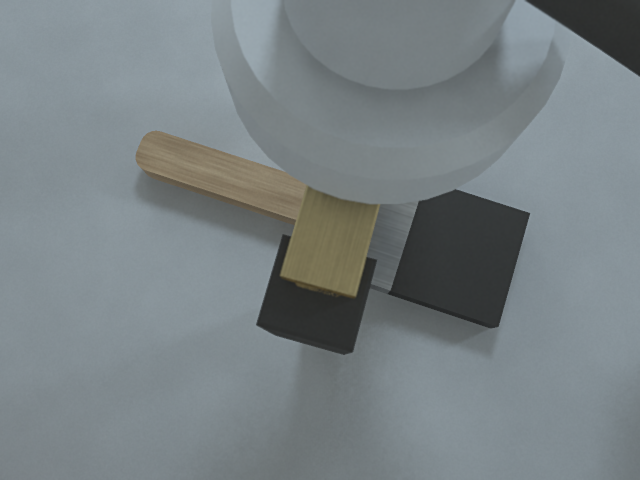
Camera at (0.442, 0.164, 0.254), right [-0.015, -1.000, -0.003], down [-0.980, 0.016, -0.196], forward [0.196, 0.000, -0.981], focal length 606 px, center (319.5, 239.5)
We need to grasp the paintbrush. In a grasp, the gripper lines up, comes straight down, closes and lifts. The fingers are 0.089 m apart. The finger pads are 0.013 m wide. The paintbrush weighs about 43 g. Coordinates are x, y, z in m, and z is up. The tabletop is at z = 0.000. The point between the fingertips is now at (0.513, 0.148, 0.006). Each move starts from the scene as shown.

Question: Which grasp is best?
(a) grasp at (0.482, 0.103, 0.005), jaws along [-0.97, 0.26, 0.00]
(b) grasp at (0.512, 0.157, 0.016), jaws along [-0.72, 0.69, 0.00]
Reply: (a)

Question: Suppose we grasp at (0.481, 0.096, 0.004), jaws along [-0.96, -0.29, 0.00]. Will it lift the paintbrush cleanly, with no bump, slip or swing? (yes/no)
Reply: no

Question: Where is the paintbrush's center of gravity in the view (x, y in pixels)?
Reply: (359, 221)

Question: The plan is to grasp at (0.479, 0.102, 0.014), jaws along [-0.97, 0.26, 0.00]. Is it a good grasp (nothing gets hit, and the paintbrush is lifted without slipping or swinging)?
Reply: No

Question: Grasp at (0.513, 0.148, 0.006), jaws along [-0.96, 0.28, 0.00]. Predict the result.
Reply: It's held firmly, and lifts cleanly.

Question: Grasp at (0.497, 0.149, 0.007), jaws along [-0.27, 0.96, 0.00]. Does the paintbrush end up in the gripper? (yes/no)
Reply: no
